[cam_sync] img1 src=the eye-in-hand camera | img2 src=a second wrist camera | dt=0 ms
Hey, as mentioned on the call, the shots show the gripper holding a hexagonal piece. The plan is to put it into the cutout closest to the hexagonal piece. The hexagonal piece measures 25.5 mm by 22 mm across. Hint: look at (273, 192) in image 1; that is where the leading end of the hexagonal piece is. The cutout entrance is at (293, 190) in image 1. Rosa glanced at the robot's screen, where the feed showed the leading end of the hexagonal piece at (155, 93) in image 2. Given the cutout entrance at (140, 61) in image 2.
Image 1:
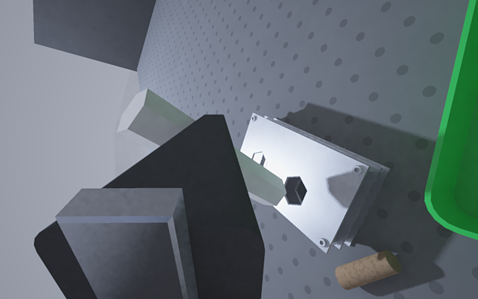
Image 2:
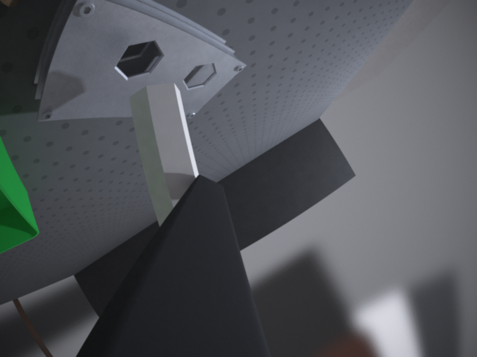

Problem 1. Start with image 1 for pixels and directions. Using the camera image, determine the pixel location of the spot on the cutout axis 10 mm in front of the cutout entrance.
(286, 190)
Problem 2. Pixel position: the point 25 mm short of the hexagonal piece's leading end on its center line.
(254, 181)
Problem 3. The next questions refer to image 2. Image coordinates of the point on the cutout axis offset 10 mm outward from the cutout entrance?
(145, 72)
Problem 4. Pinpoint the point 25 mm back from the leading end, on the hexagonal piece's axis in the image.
(165, 143)
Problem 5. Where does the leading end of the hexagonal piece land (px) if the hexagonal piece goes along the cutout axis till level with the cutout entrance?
(137, 60)
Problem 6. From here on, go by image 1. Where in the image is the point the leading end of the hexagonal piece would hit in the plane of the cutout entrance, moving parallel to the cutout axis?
(295, 191)
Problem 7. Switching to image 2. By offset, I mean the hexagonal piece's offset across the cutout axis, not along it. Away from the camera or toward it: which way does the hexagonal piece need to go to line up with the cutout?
away
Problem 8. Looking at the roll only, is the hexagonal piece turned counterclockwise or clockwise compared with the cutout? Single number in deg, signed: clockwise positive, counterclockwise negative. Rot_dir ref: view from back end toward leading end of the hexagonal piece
1.5
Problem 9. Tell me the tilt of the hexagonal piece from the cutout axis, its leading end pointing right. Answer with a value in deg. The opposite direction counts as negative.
16.7
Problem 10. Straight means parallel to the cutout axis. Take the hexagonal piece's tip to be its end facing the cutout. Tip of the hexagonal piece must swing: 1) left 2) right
1
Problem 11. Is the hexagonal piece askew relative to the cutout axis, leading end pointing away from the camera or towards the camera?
towards
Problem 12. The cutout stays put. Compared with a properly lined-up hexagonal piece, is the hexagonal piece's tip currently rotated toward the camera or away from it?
The tip is rotated 14.3° toward the camera.
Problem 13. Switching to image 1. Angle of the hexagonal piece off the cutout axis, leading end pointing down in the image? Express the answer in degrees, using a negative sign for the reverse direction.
19.0
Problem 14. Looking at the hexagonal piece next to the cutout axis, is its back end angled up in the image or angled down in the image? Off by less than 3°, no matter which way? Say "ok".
up
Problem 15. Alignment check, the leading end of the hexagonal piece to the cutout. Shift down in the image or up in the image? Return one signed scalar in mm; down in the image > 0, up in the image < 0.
-0.9
